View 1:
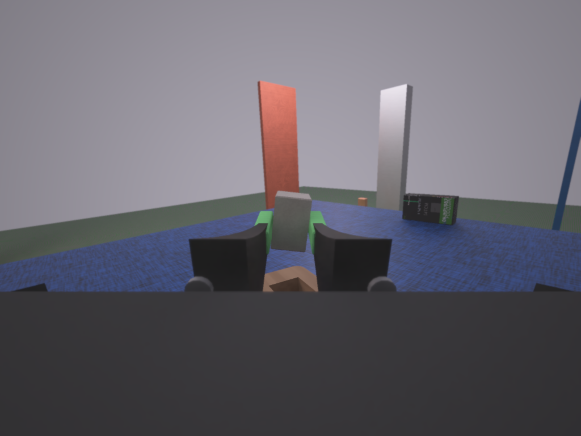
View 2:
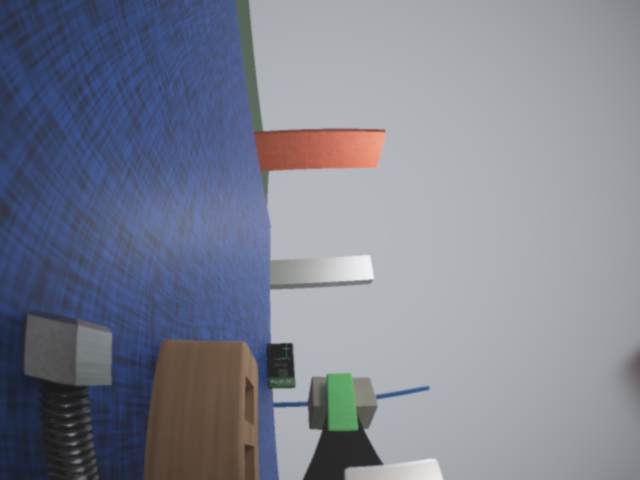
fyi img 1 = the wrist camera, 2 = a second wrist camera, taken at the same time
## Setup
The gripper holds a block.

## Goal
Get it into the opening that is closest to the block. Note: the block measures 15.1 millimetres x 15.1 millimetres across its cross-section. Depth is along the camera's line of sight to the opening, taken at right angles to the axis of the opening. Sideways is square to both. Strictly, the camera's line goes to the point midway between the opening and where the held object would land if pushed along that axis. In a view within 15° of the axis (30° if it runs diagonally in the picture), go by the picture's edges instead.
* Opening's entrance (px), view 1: [291, 288]
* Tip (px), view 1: [288, 244]
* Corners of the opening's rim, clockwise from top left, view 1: [268, 285], [298, 277], [316, 291], [283, 302]
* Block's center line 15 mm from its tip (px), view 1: [291, 213]
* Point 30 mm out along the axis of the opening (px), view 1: [288, 229]
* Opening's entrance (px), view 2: [249, 401]
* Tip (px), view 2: [310, 403]
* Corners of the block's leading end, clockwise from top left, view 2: [311, 378], [313, 405], [308, 427], [307, 400]
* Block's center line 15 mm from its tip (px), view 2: [349, 403]
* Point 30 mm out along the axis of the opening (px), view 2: [327, 399]
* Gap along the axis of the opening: 2.33 cm
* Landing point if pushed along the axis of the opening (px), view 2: [249, 404]
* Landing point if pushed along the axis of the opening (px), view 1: [290, 290]
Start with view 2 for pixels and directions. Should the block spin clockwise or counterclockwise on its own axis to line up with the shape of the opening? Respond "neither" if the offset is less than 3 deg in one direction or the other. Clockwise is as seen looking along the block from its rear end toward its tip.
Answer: Counterclockwise
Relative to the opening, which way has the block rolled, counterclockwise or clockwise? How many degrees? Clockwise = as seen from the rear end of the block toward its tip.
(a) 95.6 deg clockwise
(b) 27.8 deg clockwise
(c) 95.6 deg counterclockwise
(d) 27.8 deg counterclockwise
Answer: b
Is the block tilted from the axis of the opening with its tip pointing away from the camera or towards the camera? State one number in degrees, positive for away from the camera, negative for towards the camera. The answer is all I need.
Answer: -6.1
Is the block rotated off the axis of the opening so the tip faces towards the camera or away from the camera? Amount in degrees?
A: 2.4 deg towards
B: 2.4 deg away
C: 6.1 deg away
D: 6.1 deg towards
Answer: D
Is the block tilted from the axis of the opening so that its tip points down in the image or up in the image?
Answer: Up
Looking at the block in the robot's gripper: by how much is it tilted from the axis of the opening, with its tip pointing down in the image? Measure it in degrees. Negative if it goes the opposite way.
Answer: -6.3
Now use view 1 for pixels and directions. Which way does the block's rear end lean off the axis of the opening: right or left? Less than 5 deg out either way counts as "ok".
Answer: Right
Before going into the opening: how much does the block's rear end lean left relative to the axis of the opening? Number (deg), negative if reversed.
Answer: -8.7
